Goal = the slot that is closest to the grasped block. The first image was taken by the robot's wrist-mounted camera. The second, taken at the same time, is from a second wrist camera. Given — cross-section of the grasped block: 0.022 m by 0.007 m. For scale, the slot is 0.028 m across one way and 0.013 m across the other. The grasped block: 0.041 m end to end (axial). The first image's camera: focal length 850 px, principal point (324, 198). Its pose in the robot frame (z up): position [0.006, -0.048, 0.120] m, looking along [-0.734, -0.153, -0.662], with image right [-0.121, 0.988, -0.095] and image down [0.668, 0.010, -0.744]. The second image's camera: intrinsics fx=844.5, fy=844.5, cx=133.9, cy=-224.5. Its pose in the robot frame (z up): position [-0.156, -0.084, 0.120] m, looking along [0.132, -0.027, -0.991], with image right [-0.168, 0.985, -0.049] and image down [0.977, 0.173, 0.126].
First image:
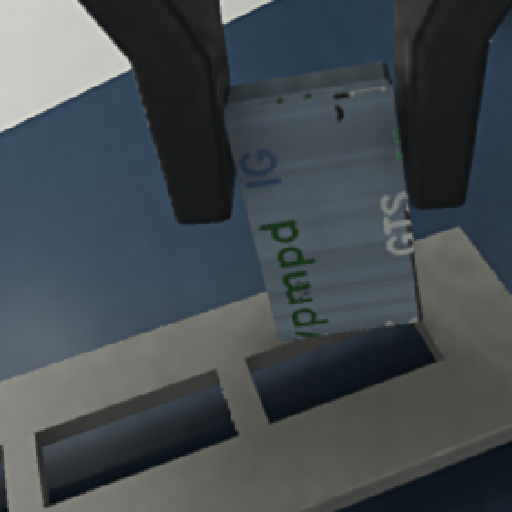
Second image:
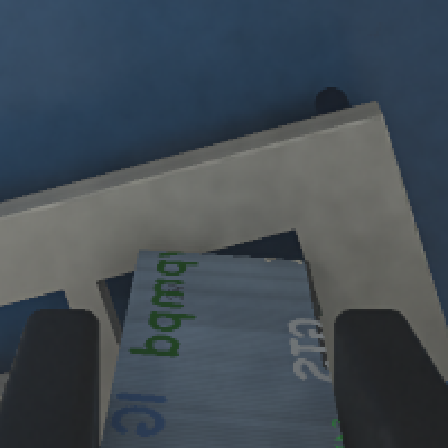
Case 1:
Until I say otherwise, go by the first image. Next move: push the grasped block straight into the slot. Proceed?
No. Swing the grasped block's tail end 3.2° to the right and 9.7° toward the viewer, pivoting on its tip. Roll it 17.6° anticlockwise, as seen from its tail end. Shift the grasped block 5 mm toward the viewer. Then guide it straight in.
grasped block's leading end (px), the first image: (350, 319)
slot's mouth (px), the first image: (343, 358)
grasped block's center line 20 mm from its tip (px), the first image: (330, 213)
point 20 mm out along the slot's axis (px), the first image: (331, 268)
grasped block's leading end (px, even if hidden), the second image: (223, 279)
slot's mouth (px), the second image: (208, 298)
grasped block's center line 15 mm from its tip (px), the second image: (222, 352)
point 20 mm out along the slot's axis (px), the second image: (215, 430)
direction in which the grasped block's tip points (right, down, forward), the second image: [0.11, 0.04, 0.99]
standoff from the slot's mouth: 3 mm
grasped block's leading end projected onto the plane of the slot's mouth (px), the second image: (221, 263)
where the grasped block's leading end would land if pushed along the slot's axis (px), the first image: (351, 331)
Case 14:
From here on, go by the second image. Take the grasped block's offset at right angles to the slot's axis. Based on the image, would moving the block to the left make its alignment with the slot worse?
No
